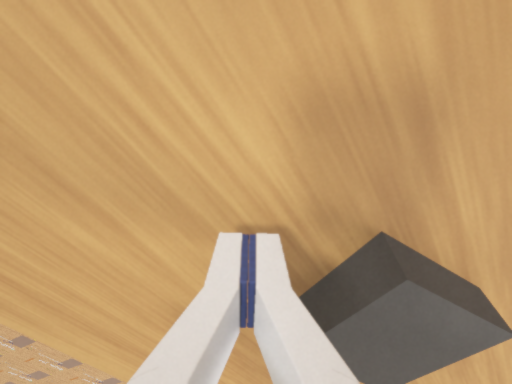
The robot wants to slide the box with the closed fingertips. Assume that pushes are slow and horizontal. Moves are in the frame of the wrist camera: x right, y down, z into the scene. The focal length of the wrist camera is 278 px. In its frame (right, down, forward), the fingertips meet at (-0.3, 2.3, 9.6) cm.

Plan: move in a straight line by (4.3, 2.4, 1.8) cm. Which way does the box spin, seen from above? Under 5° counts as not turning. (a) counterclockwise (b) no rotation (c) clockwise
b

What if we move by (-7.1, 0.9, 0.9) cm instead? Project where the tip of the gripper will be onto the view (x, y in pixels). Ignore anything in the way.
(61, 275)

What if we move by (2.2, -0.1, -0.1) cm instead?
(313, 256)

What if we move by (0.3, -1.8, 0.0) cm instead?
(255, 207)

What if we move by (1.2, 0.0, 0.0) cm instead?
(284, 258)
